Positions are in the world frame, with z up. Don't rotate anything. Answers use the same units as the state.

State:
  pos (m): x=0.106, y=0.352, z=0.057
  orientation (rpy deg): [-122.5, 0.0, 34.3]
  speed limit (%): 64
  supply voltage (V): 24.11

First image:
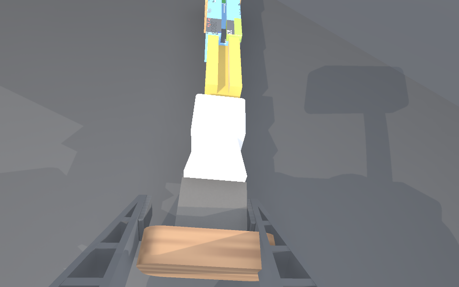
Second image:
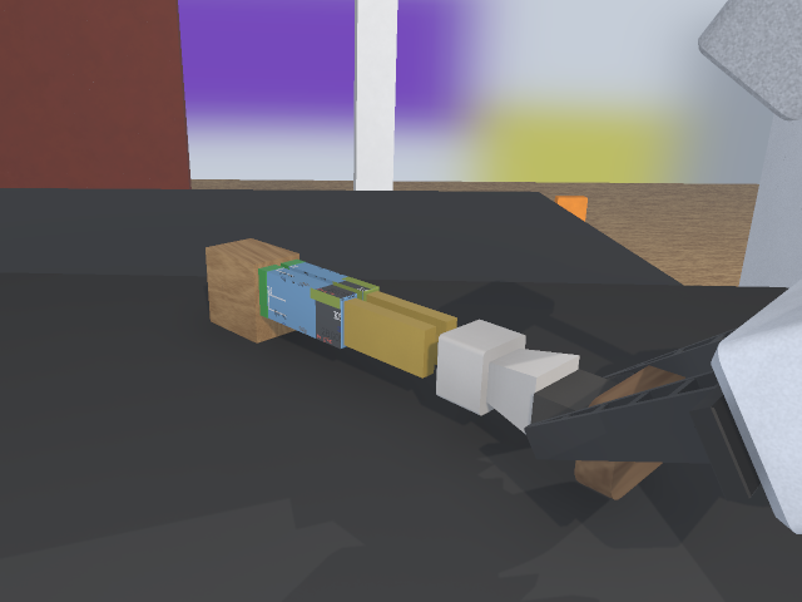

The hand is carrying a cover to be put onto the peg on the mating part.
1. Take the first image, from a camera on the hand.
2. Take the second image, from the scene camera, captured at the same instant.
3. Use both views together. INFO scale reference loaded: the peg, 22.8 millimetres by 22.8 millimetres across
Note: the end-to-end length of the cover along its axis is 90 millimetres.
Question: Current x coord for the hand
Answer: 0.106 m
